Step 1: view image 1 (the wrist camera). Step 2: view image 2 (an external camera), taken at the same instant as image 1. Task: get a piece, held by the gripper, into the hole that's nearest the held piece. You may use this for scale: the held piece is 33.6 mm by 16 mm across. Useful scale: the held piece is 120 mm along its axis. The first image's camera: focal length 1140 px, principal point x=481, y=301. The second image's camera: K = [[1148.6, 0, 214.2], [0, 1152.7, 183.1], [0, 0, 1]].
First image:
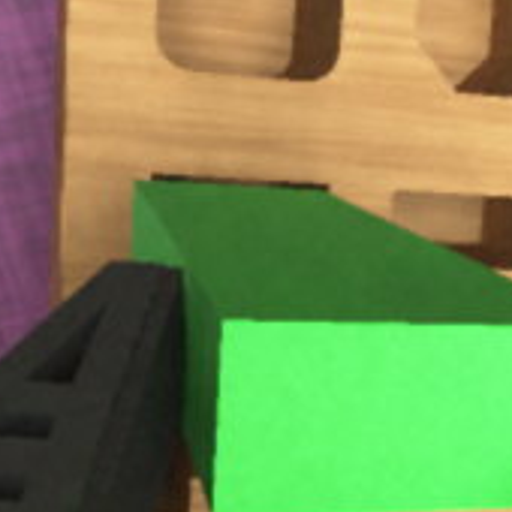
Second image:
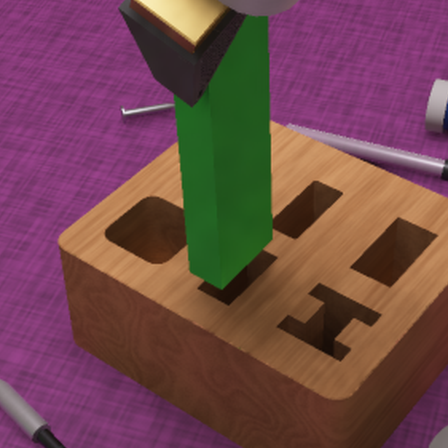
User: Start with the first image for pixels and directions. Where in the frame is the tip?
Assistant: x=230, y=229
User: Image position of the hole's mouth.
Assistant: x=240, y=221
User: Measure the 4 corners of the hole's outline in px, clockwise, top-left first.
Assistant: x=150, y=173, x=330, y=183, x=324, y=266, x=146, y=260
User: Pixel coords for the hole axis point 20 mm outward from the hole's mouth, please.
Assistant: x=260, y=235
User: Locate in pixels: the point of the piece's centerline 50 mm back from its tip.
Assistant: x=278, y=277
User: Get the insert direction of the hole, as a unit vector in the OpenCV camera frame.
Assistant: [-0.37, -0.19, 0.91]
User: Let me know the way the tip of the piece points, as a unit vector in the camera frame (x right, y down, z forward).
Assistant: [-0.34, -0.19, 0.92]
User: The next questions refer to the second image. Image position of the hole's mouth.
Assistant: x=238, y=272
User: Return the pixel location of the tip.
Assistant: x=231, y=255
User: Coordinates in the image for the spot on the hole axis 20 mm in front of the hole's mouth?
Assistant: x=237, y=236
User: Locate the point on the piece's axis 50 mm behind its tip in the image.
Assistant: x=226, y=159
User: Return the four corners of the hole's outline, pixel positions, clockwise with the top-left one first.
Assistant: x=196, y=288, x=247, y=241, x=278, y=257, x=228, y=305
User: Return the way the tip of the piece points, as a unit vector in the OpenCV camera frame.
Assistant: [0.05, 0.75, 0.66]
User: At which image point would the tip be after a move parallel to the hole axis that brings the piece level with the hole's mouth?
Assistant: x=232, y=278
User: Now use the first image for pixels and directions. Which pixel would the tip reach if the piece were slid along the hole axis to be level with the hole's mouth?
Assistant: x=218, y=220
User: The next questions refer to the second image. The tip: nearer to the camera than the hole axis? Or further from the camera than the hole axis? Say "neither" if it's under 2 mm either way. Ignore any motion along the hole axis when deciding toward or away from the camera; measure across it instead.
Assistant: nearer
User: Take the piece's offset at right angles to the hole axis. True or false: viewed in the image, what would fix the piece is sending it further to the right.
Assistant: True
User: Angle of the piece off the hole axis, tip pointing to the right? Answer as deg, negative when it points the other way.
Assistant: 1
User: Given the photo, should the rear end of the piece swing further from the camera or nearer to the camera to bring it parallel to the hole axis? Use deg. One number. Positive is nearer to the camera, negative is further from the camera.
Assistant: -1
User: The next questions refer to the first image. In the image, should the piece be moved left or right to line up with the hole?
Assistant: Right
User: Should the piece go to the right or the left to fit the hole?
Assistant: It should go to the right.
